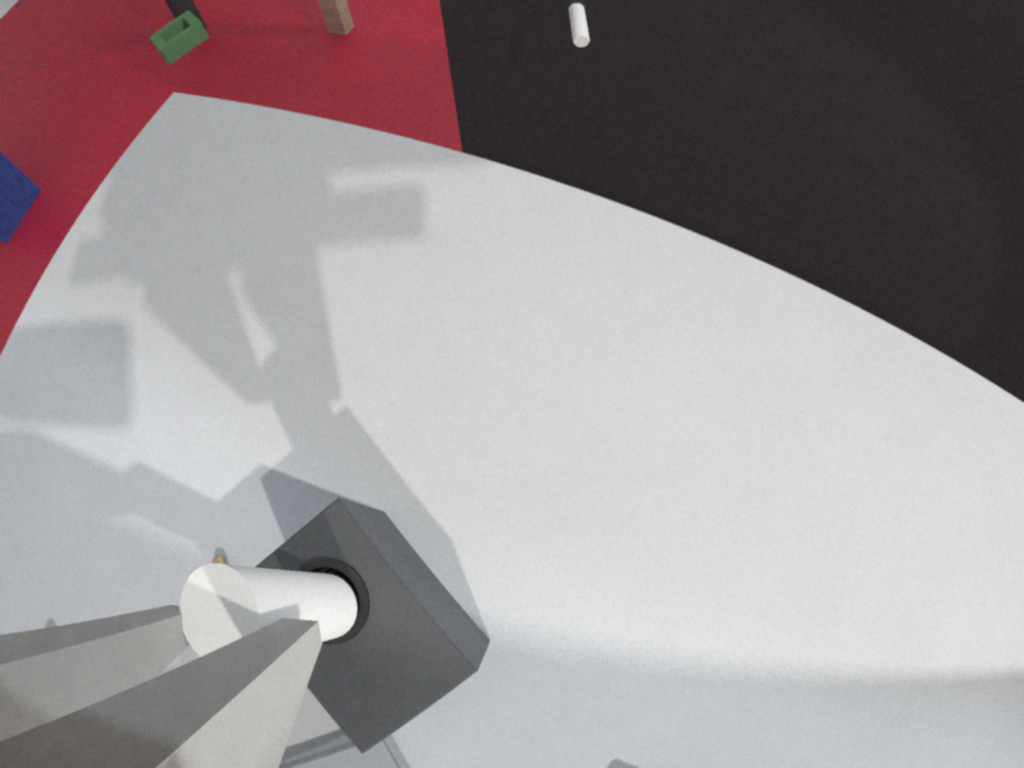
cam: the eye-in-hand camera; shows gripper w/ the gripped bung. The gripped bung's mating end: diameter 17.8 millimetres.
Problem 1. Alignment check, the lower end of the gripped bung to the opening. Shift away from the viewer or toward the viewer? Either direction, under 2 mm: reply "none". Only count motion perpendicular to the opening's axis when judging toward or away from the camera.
none
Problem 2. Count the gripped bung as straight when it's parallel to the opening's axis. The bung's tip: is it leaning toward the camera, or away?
toward
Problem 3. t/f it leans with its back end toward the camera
false
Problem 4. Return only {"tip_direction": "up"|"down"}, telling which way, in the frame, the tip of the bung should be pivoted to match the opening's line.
{"tip_direction": "up"}
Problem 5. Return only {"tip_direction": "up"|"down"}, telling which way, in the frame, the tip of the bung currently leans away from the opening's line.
{"tip_direction": "down"}
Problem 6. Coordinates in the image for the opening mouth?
(326, 601)
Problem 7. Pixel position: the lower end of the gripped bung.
(327, 606)
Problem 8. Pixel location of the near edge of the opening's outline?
(358, 594)
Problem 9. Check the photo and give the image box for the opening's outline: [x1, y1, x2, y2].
[294, 566, 359, 636]
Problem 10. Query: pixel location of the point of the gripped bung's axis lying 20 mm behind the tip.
(286, 610)
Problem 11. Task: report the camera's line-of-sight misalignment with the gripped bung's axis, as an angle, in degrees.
27.4
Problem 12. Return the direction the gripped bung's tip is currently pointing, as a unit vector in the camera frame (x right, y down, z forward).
[0.14, 0.32, 0.94]
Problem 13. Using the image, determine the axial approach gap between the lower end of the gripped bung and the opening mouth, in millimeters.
3.0
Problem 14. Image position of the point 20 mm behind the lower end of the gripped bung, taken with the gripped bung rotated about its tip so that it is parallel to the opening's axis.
(295, 613)
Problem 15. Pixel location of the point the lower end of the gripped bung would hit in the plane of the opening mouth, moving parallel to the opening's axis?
(331, 605)
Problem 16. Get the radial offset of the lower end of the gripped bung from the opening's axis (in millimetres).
1.6
